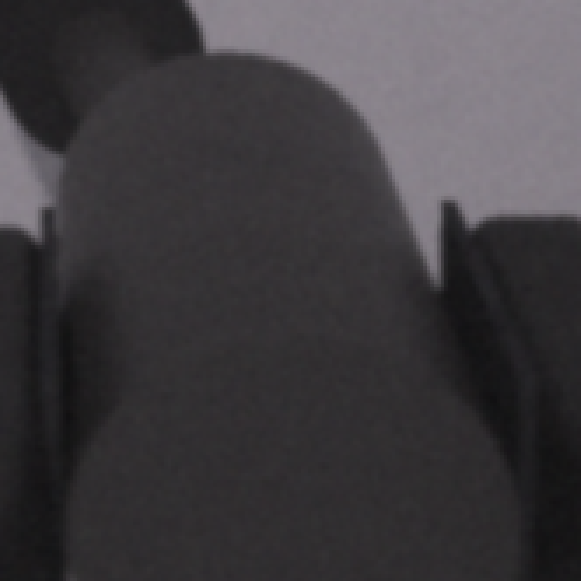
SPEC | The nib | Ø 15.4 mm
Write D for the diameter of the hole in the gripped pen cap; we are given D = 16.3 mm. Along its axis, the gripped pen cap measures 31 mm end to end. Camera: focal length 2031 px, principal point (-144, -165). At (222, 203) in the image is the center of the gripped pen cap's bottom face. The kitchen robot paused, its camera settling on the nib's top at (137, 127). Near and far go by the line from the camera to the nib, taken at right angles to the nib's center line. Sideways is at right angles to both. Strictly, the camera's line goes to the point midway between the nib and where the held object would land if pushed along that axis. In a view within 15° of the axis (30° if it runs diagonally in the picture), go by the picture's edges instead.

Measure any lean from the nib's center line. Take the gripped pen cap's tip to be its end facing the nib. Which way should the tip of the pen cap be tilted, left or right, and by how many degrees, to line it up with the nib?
Left, 8 degrees
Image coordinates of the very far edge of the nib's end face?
(154, 157)
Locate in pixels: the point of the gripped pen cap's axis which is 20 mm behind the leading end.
(261, 395)
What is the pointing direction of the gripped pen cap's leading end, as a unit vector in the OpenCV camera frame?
[0.09, -0.26, 0.96]
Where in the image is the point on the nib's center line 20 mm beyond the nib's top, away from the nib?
(215, 272)
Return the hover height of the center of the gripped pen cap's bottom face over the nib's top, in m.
0.0129
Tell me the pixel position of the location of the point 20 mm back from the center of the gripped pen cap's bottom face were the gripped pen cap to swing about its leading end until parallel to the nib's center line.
(330, 384)
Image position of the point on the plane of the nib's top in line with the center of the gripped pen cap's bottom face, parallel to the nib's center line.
(171, 117)
